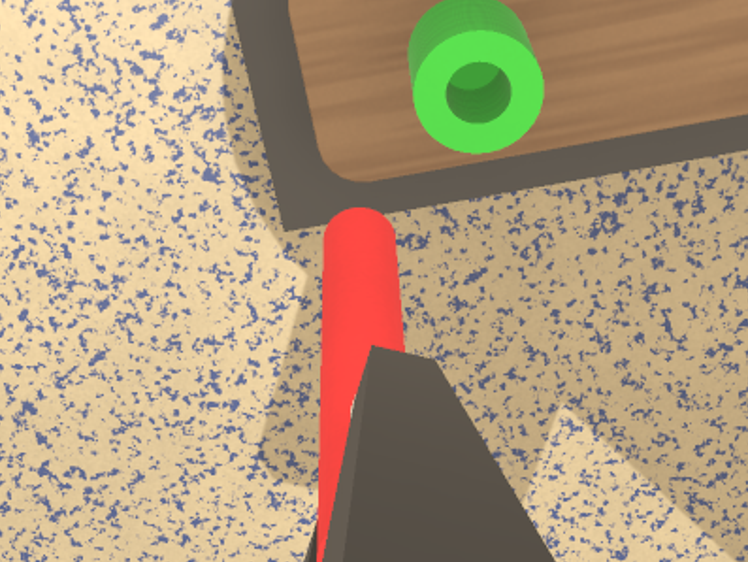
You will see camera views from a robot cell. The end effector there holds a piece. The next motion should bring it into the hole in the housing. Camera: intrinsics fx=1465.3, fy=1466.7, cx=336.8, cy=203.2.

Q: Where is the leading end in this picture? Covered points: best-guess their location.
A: (359, 240)

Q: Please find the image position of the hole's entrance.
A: (478, 93)

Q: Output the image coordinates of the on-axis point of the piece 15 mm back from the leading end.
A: (361, 295)

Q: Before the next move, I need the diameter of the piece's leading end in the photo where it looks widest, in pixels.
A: 72

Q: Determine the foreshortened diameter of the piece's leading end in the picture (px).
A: 65

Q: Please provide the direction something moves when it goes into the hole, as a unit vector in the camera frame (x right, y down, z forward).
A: [0.00, -0.41, 0.91]

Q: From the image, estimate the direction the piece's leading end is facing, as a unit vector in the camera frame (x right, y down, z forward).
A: [0.00, -0.41, 0.91]

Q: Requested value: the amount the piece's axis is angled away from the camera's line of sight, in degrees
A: 26

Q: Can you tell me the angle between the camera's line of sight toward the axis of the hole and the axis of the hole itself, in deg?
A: 21

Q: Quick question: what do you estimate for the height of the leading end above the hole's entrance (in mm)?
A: 29.5

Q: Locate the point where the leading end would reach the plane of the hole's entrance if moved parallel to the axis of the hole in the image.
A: (356, 152)

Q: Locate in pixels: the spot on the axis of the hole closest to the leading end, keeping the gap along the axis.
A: (499, 173)

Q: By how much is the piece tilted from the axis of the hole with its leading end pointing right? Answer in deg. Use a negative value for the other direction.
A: 0

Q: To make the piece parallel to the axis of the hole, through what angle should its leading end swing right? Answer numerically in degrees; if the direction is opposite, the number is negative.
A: 0

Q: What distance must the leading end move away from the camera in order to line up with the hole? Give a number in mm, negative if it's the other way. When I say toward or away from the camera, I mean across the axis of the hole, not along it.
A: -6.5

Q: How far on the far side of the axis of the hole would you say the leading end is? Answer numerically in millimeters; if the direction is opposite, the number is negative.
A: 6.5
